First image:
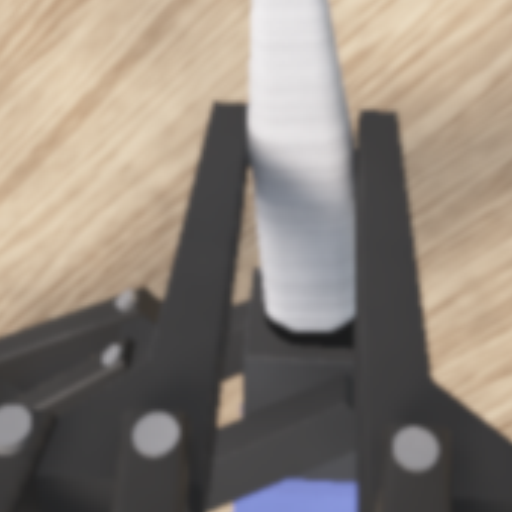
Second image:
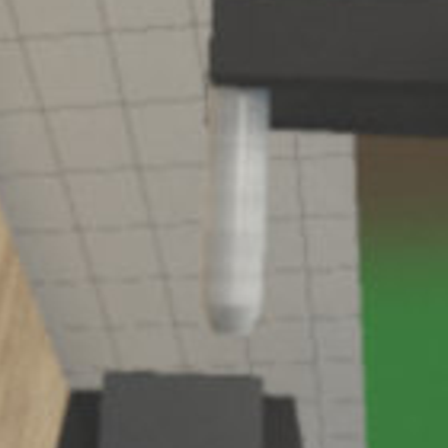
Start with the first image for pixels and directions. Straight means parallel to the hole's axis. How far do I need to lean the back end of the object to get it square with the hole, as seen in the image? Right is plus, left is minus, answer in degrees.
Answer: 6°
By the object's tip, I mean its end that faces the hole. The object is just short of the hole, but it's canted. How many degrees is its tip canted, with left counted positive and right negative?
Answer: -6°
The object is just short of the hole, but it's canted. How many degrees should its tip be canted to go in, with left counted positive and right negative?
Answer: +6°
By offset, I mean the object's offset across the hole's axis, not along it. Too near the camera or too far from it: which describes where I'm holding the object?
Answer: Too near the camera.
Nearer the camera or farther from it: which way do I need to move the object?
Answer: Farther from it.
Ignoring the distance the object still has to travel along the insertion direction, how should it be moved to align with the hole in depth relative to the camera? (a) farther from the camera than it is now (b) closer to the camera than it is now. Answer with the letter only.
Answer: a
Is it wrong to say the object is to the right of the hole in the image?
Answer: Yes
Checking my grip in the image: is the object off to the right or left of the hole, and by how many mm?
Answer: Left, 2 mm
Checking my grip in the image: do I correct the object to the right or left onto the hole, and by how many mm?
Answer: Right, 2 mm
